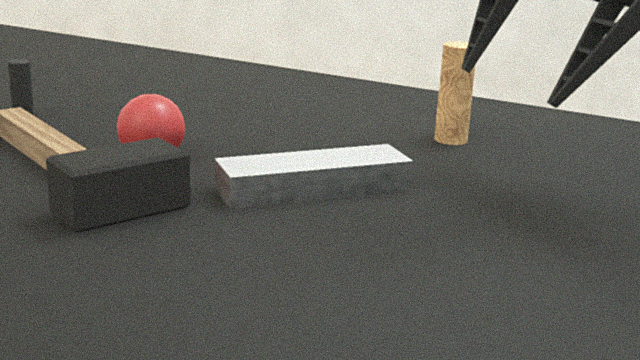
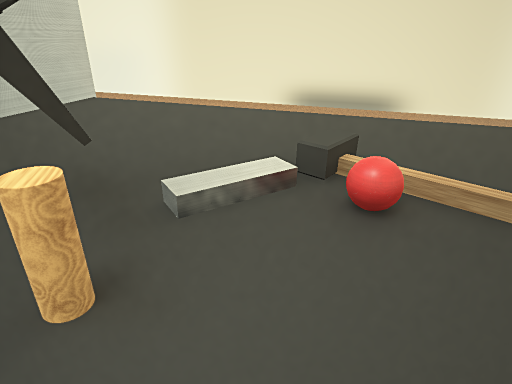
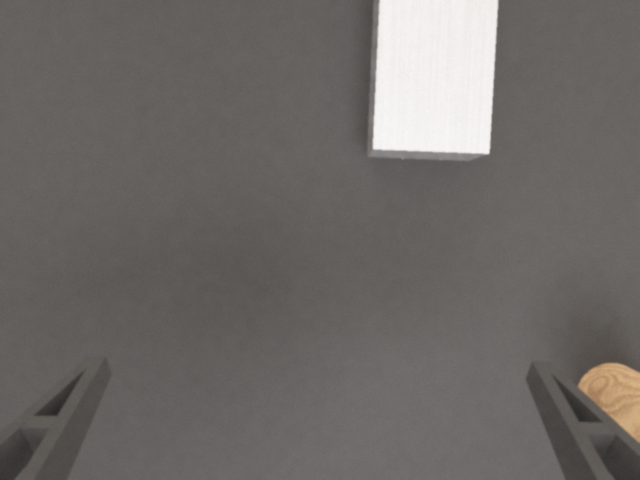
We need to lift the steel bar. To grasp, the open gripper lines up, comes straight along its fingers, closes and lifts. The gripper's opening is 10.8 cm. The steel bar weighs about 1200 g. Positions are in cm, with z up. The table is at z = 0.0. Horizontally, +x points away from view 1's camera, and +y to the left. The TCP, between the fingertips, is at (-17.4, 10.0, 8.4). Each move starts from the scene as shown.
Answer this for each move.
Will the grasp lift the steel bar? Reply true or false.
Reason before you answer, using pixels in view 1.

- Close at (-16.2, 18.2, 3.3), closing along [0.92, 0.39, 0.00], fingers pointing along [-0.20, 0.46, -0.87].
Open fingertips: (363, 124) and (427, 163)
Their height above the table: 3.3 cm
Way in: clear.
Between the pads: nothing. They close 0.8 cm short of it.
Answer: false

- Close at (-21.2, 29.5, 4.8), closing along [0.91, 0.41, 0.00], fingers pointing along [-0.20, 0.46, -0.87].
Open fingertips: (222, 117) and (272, 159)
Their height above the table: 4.8 cm
Way in: clear.
Between the pads: nothing. They close 2.5 cm short of it.
Answer: false

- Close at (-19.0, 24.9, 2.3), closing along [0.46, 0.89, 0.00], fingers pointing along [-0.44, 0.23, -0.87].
Open fingertips: (247, 149) and (372, 174)
Their height above the table: 2.3 cm
Way in: clear.
The fingers overlap it by 0.3 cm from their tips.
They meet a corner or a slope.
That's too steep for friction to hold.
Answer: false

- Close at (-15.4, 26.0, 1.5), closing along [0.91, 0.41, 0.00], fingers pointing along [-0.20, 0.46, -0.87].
Open fingertips: (270, 137) and (322, 178)
Their height above the table: 1.5 cm
Way in: a finger hits the steel bar at (334, 167).
Answer: false
